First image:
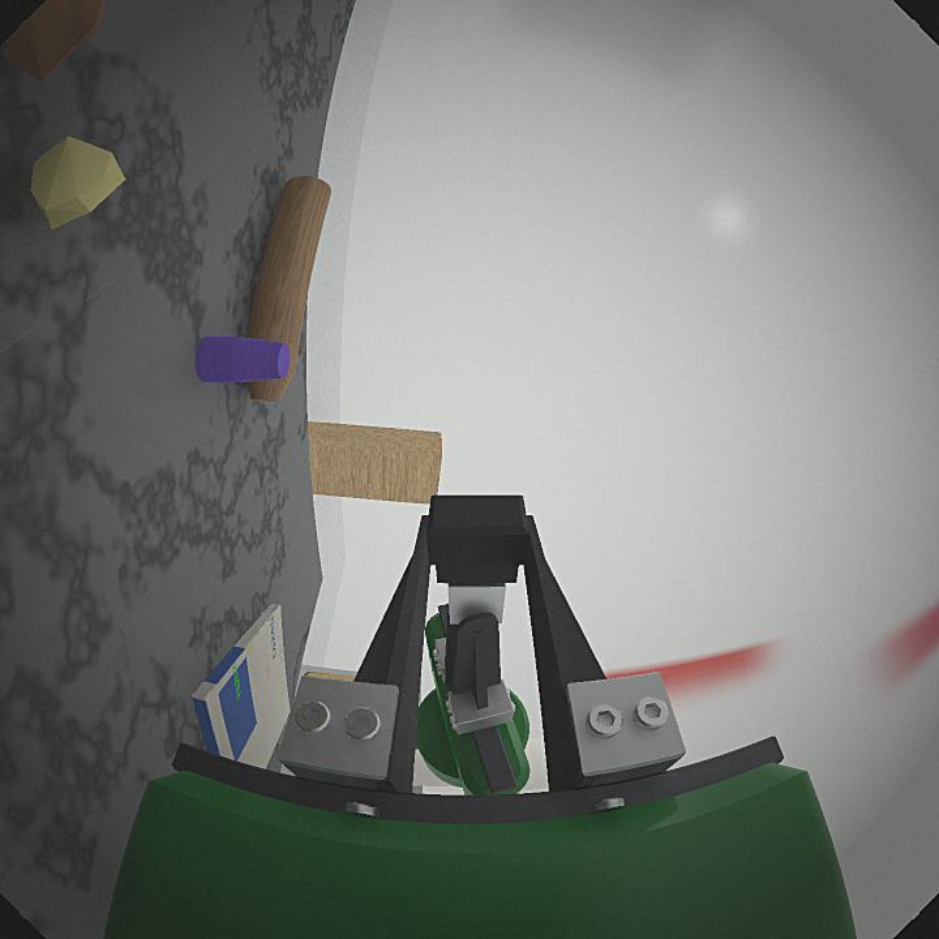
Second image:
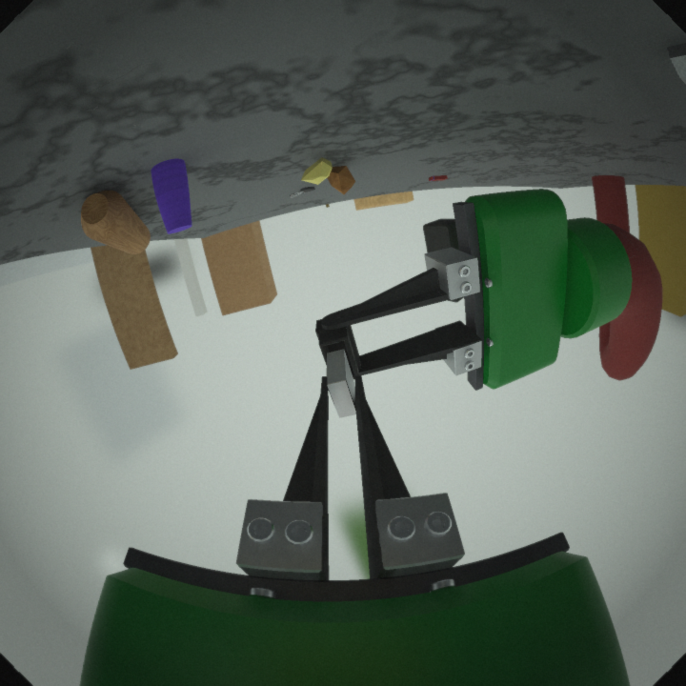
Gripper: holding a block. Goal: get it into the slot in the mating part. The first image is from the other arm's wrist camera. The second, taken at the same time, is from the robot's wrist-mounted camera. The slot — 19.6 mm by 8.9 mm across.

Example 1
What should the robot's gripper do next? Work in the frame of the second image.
It's lined up and straight, so push it straight in.
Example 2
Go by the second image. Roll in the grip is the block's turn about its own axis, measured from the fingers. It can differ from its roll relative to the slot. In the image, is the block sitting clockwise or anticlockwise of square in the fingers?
anticlockwise
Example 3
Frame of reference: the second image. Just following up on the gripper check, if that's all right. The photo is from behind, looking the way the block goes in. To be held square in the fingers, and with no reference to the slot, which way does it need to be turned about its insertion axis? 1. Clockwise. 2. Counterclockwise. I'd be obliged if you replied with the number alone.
1
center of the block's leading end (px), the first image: (476, 577)
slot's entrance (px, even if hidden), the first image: (476, 567)
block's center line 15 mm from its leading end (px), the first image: (476, 604)
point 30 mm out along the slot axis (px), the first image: (475, 619)
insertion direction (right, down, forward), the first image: [0.00, -0.82, -0.57]
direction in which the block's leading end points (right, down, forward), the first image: [0.00, -0.82, -0.58]
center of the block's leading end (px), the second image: (341, 367)
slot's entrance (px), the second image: (339, 362)
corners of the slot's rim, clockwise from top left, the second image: (324, 346), (343, 341), (354, 376), (336, 380)
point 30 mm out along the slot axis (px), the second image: (342, 406)
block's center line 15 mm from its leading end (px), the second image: (342, 388)
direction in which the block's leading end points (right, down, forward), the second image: [-0.03, -0.50, 0.87]
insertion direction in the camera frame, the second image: [-0.04, -0.49, 0.87]
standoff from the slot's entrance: 4.4 mm
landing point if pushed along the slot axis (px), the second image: (340, 362)
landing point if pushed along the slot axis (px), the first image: (476, 568)
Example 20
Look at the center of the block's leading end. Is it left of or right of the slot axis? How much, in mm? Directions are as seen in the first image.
0.1 mm right
